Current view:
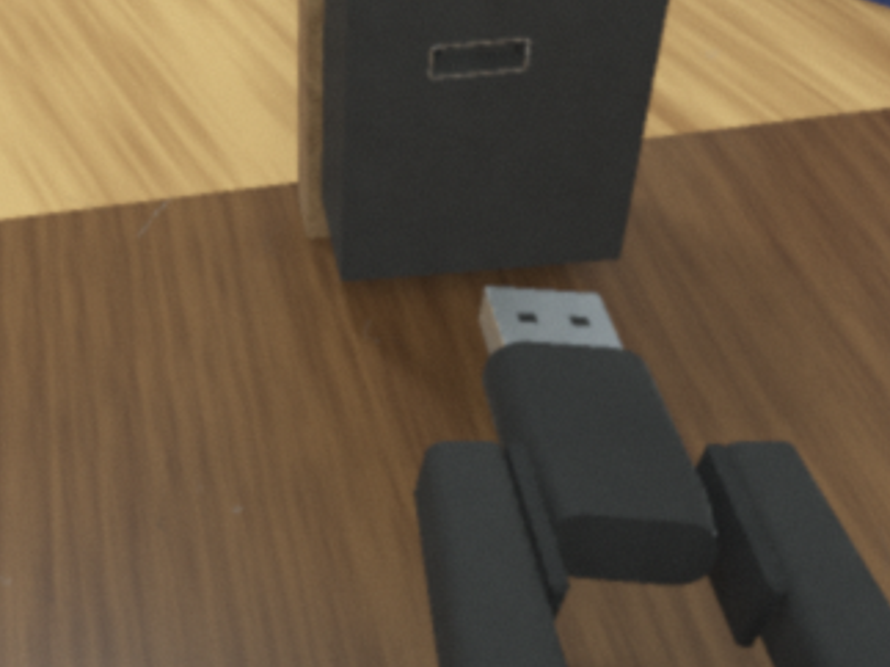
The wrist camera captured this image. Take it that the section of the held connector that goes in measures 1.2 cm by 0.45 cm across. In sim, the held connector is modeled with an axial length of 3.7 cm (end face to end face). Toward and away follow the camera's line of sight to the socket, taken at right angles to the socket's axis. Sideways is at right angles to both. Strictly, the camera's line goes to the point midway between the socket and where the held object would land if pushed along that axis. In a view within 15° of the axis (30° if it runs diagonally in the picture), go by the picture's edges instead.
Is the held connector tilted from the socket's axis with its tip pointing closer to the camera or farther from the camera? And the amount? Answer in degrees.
14° farther
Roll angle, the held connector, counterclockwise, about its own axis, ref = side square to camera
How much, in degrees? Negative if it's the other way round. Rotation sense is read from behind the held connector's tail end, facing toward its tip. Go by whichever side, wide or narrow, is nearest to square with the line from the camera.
-26
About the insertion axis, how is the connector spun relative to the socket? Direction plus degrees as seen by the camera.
CW 7°
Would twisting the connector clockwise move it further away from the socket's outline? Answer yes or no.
Yes
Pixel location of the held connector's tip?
(538, 306)
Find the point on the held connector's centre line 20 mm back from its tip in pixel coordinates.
(582, 424)
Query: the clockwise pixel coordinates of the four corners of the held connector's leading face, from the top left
(484, 285), (599, 293), (591, 328), (478, 320)
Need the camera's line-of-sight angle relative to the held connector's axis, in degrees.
36
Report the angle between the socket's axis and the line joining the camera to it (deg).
40
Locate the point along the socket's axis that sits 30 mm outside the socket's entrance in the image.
(542, 212)
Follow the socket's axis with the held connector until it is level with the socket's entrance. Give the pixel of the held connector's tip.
(445, 61)
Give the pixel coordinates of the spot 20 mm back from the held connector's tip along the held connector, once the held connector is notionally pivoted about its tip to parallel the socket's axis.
(595, 457)
